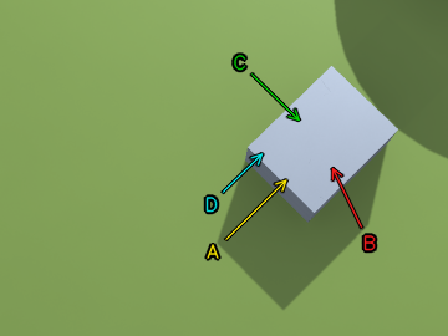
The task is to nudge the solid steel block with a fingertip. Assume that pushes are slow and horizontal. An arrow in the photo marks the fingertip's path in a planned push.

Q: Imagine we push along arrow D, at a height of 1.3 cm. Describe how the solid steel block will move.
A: It slides, and turns clockwise by about 10° (seen from above).
